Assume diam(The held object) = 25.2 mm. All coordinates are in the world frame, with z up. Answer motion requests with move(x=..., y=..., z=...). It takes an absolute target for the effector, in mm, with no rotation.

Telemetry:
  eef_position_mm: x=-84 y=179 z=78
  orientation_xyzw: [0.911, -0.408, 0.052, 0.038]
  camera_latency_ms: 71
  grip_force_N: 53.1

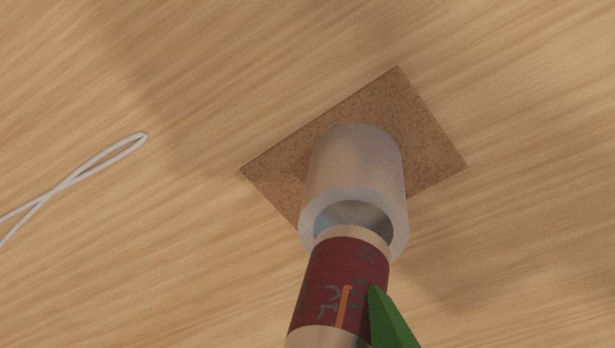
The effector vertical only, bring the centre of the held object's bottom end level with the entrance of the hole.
move(x=-84, y=179, z=72)
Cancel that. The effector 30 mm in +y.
move(x=-84, y=209, z=78)
